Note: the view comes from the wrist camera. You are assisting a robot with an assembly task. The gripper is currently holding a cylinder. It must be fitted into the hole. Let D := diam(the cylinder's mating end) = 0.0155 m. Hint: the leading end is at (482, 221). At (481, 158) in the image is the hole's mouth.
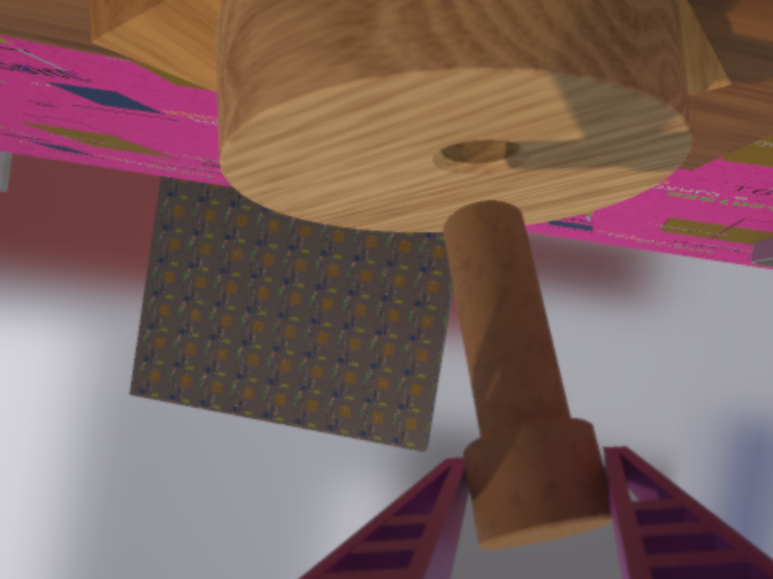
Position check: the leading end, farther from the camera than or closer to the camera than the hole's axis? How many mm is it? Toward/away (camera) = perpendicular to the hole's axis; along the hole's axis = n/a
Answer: 5.7 mm closer

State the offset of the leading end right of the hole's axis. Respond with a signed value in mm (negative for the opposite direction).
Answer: -0.6

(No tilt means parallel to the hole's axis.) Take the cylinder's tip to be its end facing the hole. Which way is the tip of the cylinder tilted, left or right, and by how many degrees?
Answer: Left, 6.6 degrees

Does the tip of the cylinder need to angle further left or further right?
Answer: Further right

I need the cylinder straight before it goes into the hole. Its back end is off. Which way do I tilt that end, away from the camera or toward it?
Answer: Away from the camera.
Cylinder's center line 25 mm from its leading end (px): (507, 340)
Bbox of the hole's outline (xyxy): [441, 143, 520, 171]
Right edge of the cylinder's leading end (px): (518, 215)
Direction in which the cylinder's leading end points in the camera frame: [-0.20, -0.90, 0.40]
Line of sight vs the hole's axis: 70.2°
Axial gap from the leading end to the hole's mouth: 14.6 mm
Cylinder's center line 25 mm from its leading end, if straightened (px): (492, 352)
